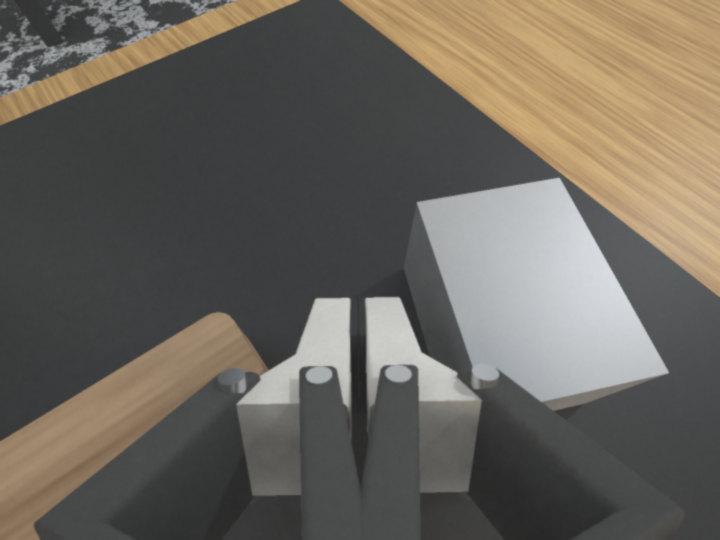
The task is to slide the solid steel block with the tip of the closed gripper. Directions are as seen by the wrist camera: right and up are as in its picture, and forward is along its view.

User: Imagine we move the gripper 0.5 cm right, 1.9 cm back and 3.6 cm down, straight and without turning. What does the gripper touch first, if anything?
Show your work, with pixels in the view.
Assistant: Path of the gripper's tip: (358, 336) to (378, 517)
Height above the table: 1.9 cm to 1.9 cm
Nothing is in the way.
Answer: Nothing
